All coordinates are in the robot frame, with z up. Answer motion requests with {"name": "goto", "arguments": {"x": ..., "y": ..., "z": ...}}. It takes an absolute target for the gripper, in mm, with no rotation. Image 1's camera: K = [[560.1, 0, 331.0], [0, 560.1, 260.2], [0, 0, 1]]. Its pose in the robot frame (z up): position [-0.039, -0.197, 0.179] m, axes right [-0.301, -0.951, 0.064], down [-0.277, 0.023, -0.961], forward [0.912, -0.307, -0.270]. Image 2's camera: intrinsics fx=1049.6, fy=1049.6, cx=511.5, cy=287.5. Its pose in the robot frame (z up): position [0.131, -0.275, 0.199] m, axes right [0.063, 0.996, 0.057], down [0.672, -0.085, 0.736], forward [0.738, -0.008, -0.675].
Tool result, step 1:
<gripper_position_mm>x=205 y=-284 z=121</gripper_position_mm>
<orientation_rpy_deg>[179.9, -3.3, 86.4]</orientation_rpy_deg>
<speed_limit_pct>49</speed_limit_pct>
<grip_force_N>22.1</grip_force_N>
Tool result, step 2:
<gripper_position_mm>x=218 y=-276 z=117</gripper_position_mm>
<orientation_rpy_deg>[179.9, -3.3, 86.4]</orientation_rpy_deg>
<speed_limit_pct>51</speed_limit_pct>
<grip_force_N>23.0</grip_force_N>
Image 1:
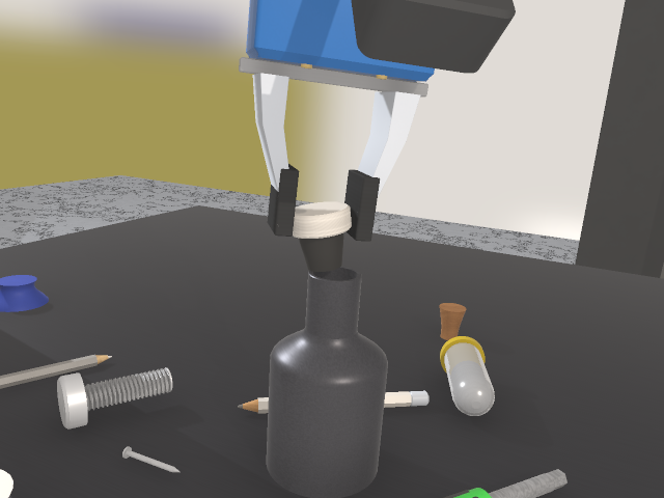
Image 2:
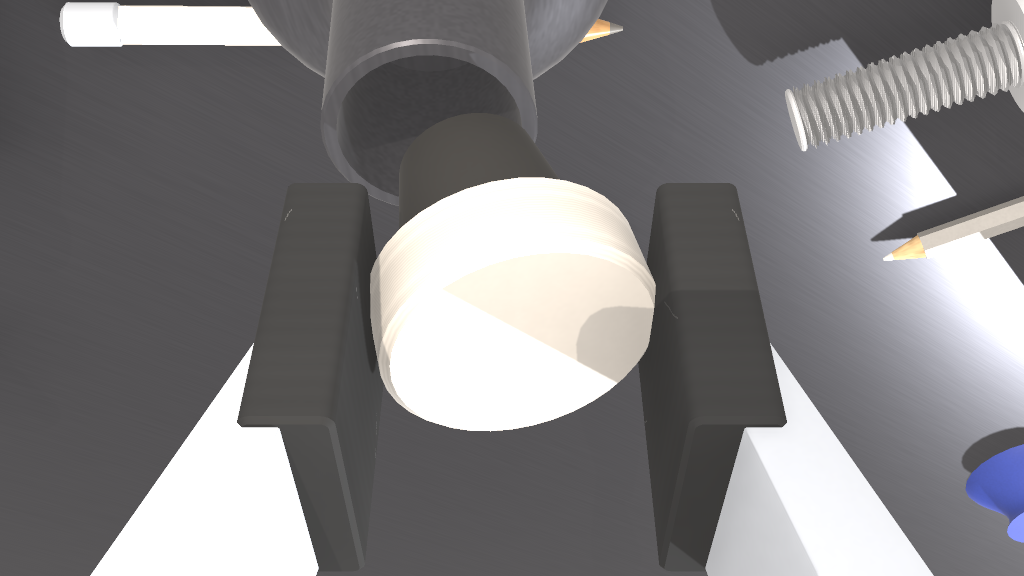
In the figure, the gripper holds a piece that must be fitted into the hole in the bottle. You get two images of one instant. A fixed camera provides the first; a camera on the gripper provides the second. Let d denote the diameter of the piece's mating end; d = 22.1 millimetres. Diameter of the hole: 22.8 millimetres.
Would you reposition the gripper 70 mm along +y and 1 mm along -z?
{"name": "goto", "arguments": {"x": 218, "y": -206, "z": 116}}
